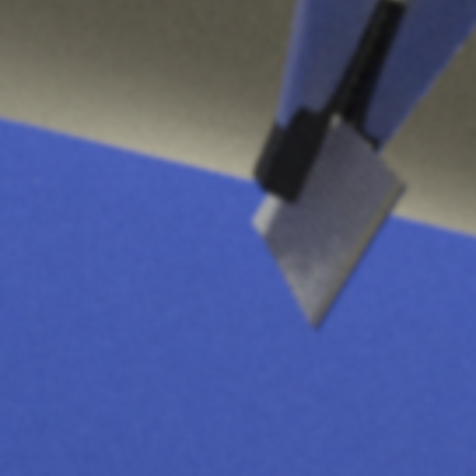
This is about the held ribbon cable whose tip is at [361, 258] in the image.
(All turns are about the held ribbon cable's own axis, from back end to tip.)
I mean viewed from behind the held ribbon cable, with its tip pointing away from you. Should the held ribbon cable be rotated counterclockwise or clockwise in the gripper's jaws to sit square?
Clockwise

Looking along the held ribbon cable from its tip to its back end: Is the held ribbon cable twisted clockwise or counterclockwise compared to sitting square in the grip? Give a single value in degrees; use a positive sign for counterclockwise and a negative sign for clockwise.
-9

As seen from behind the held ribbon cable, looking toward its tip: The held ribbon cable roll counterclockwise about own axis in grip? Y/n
Yes

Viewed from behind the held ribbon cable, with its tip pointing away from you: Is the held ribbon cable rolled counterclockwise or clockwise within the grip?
Counterclockwise
